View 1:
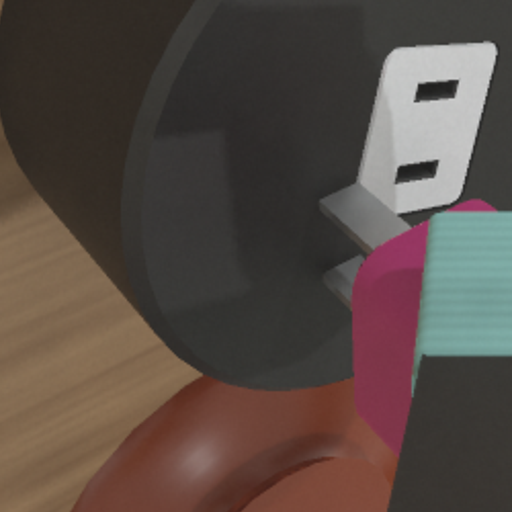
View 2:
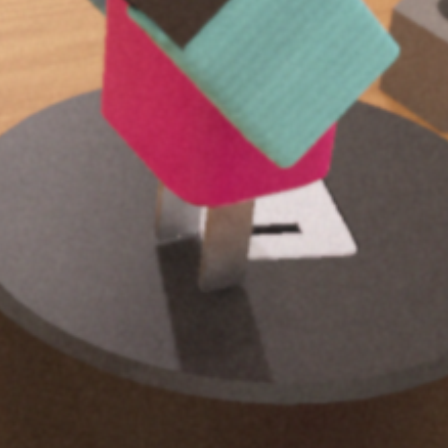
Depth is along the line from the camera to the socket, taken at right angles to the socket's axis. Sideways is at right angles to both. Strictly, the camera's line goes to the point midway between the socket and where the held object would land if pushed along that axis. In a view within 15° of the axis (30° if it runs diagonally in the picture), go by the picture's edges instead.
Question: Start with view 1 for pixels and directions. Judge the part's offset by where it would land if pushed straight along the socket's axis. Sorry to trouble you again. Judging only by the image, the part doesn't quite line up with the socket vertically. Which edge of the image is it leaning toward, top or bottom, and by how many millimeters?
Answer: Bottom, 18.1 mm
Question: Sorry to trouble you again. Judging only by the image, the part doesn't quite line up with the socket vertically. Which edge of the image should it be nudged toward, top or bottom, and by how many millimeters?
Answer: Top, 18.1 mm
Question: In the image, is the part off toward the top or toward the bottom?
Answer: Bottom
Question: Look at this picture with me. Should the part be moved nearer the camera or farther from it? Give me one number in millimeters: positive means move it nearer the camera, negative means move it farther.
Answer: -2.4 mm
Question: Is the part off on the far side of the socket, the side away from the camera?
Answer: No
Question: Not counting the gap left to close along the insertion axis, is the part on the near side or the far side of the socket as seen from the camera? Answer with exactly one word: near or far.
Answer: near
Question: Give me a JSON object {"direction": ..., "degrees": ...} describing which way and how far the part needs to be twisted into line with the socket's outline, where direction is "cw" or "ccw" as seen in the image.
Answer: {"direction": "cw", "degrees": 17}
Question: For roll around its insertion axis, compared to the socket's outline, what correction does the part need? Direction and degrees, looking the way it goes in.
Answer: Clockwise 17°
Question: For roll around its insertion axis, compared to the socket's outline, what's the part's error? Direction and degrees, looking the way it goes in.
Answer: Counterclockwise 17°
